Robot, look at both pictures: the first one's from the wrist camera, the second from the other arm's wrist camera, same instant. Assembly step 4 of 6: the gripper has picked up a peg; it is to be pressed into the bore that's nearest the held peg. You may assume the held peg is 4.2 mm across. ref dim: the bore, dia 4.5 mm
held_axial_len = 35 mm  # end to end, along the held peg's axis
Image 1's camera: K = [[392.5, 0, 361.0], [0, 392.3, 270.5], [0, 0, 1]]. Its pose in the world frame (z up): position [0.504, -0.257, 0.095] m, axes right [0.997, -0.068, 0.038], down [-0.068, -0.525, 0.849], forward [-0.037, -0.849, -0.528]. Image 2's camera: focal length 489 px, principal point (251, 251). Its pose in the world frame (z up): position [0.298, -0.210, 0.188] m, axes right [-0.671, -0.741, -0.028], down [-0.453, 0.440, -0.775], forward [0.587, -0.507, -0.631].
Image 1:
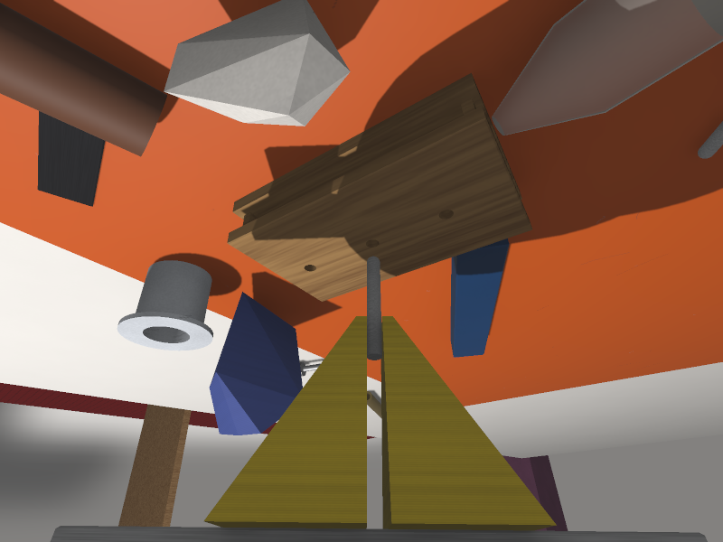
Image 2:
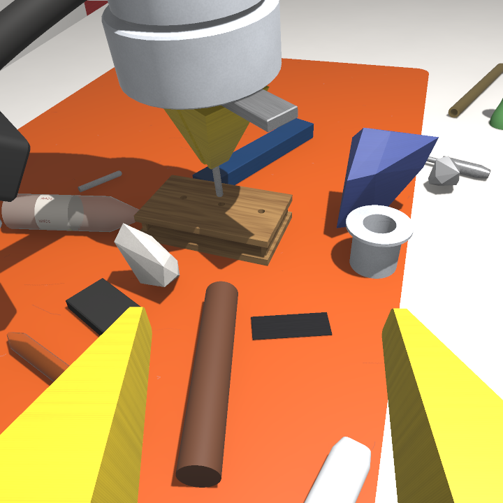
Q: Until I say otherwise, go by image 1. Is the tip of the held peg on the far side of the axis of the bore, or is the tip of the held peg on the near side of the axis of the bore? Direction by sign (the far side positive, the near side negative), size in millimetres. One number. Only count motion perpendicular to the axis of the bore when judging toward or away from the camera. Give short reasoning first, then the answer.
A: Image 1: tip at (373, 257), bore at (372, 243)
Image 2: tip at (220, 196), bore at (221, 204)
Let g be the gap along the axis, d the offset away from image 1's camera, and s the offset to the right in image 1
s ≈ 0.0 mm
In image 1 it looks 4.6 mm out along the axis: 0.81 g + 0.58 d = 4.6
In image 2 it looks -0.5 mm across the axis (right is positive): 0.8 d - 0.6 s = -0.5
Solving: g = 6.1 mm, d = -0.6 mm
So: -0.6

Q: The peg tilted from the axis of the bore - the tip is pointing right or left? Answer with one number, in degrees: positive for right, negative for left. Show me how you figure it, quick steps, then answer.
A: Tip at (373, 257)
30 mm back along its center line: (374, 341)
If it were straight, that would be at (379, 345)
The difference has a component of 4.4 px left
At about 3.56 px/mm, that's 4.4 / 3.56 = 1.2 mm
Its rear end leans asin(1.2 / 30) = 2° that way, so its tip points right
So: 2

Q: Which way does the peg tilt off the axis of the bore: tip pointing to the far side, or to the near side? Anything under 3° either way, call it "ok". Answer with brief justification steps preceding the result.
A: If it were straight, the peg would be seen about 56° from end-on
It's seen about 50° from end-on
Its rear end leans 56 - 50 = 6° to the near side, so its tip points to the far side
So: far side
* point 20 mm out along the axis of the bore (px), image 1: (375, 296)
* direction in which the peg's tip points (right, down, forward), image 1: [0.01, -0.79, 0.61]
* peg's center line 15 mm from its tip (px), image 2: (217, 176)
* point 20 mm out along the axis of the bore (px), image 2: (219, 176)
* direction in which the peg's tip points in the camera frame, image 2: [0.08, 0.71, 0.70]
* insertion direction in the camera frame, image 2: [0.03, 0.78, 0.63]
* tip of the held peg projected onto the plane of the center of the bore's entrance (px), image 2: (220, 204)
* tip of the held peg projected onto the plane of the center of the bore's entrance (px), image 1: (372, 242)
